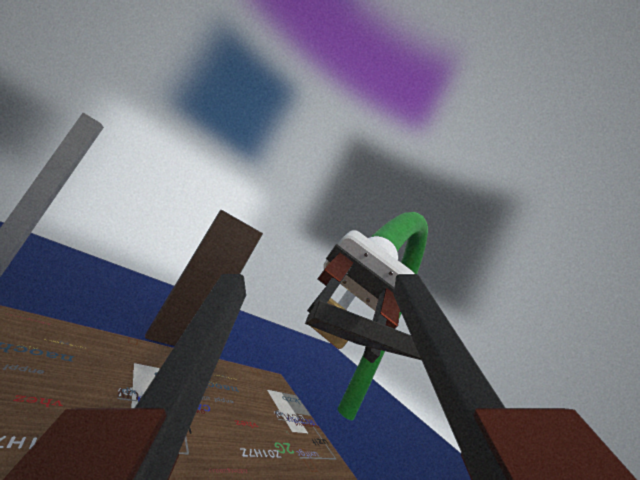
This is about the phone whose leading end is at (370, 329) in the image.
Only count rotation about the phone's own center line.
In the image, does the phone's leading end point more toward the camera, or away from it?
Toward
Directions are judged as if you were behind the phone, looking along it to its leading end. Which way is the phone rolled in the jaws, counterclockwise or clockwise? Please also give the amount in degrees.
17° clockwise
